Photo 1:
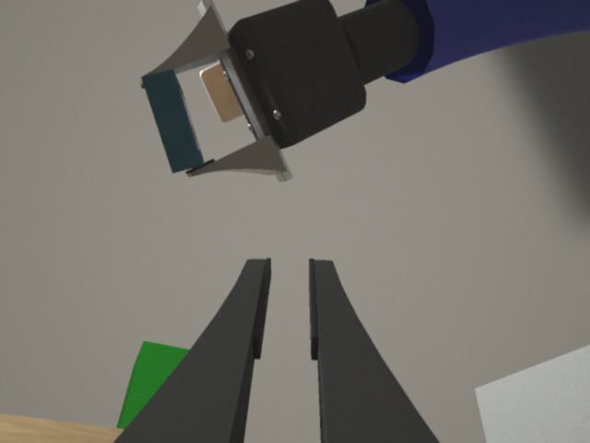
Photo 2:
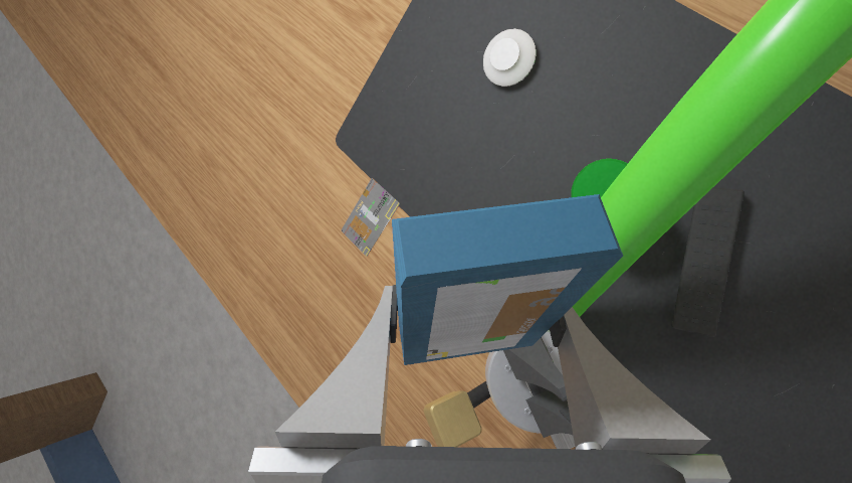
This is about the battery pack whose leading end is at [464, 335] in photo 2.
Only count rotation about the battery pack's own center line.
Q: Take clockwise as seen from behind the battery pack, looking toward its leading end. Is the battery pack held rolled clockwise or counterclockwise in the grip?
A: counterclockwise
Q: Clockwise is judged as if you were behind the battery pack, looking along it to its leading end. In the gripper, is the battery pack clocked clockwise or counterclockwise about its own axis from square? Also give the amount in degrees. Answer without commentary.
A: counterclockwise, 9.8°
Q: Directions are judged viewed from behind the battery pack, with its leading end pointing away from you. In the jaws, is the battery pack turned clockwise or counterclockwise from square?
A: counterclockwise
